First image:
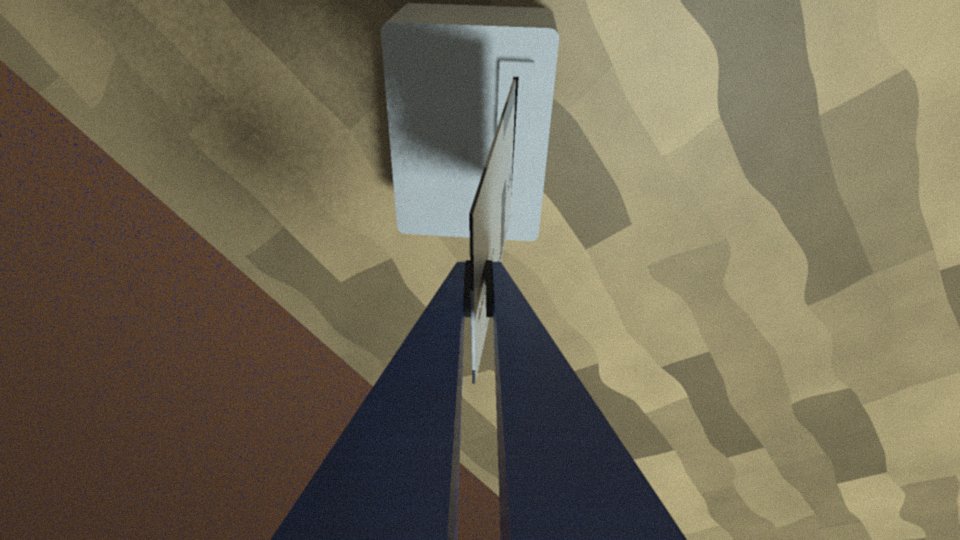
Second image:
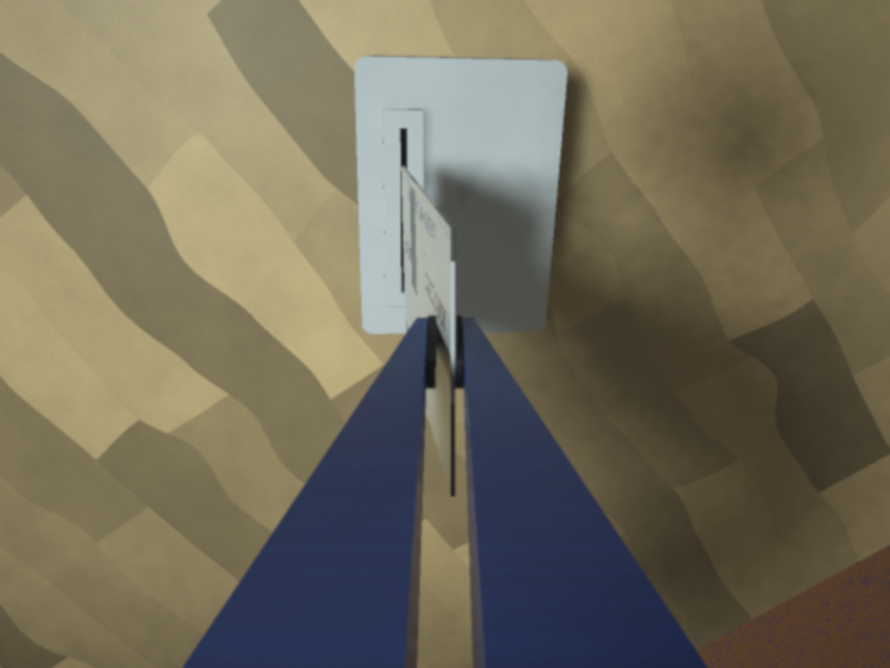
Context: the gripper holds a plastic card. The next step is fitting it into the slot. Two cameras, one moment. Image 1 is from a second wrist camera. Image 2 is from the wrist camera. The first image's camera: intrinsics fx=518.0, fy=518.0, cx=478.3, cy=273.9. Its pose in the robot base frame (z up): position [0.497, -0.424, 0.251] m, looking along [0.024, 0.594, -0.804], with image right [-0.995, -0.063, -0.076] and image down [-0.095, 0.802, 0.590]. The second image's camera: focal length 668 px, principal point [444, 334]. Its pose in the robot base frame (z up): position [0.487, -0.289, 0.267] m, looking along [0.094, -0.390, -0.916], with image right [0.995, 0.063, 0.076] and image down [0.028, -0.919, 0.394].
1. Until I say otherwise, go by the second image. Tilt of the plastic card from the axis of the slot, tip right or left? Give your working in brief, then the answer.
Tip at [405, 257]
50 mm back along its center line: [427, 310]
If it were straight, that would be at [409, 319]
The difference has a component of 17.6 px right
At about 4.27 px/mm, that's 17.6 / 4.27 = 4.1 mm
Its tail end leans asin(4.1 / 50) = 5° that way, so its tip points left
Answer: left
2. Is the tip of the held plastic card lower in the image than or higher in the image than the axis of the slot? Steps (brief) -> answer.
Tip at [405, 257], slot at [404, 214]
Gap along the axis ≈ 25.9 mm
Pushed straight in, it lands at [403, 235]
Its miss has a component of 21.1 px down in the image
Scale that way ≈ 2.93 px/mm
Offset = 21.1 / 2.93 = 7.2 mm
Answer: lower
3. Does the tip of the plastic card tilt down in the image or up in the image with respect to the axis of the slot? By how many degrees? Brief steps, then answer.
Tip at [405, 257]
50 mm back along its center line: [427, 310]
If it were straight, that would be at [409, 319]
The difference has a component of 7.8 px up in the image
At about 3.97 px/mm, that's 7.8 / 3.97 = 2.0 mm
Its tail end leans asin(2.0 / 50) = 2° that way, so its tip points down in the image
Answer: down, 2°
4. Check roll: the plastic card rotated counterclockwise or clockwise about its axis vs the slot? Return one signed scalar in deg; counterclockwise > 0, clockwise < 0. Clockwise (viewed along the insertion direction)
1
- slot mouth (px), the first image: [511, 145]
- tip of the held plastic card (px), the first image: [511, 154]
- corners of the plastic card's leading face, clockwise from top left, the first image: [512, 83], [515, 83], [510, 213], [508, 213]
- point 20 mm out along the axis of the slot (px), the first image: [510, 165]
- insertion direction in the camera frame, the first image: [0.08, -0.59, 0.80]
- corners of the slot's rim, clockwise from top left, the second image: [400, 128], [407, 128], [407, 292], [400, 292]
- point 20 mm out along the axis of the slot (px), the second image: [405, 229]
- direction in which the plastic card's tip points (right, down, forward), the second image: [-0.16, -0.35, 0.92]
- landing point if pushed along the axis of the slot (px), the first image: [513, 128]
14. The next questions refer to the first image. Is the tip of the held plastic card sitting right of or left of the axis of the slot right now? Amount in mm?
right, 0.1 mm
